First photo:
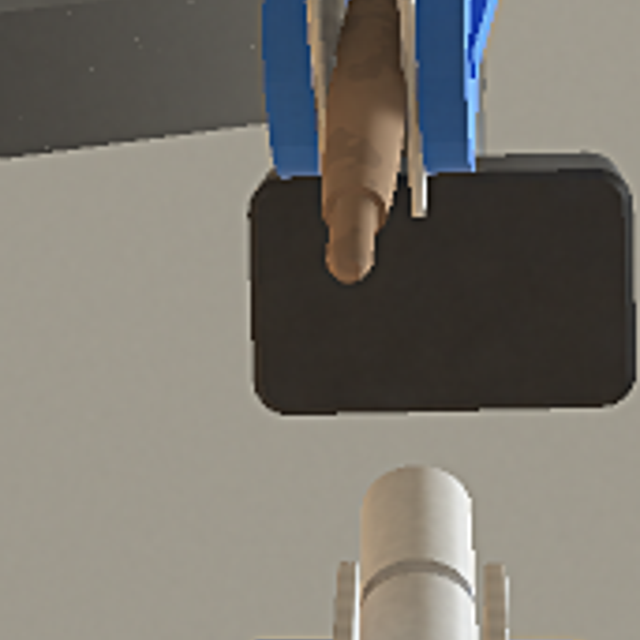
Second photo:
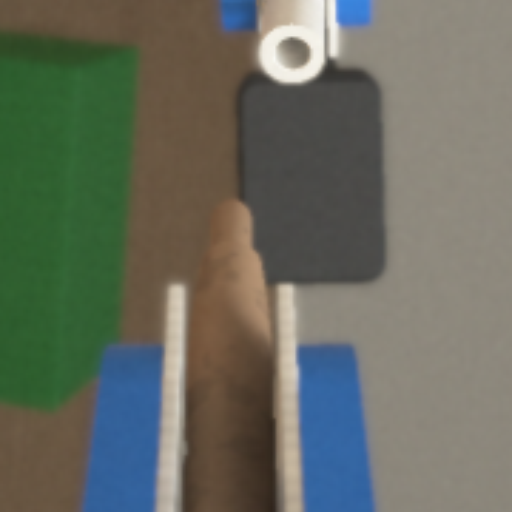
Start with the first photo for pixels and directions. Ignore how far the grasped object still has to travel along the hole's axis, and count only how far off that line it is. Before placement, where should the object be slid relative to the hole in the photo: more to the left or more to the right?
It should be slid more to the right.
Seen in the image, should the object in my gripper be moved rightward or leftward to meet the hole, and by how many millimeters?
Rightward, 5 mm
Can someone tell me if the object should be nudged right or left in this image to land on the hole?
It should be nudged right.
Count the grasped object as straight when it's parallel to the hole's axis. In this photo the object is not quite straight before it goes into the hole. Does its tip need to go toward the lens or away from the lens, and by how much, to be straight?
Toward the lens, 3.5°
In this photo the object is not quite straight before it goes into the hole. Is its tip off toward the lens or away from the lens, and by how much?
Away from the lens, 3.5°
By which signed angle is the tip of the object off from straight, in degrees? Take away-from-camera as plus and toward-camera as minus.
+3.5°
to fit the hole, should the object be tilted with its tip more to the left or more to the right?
right
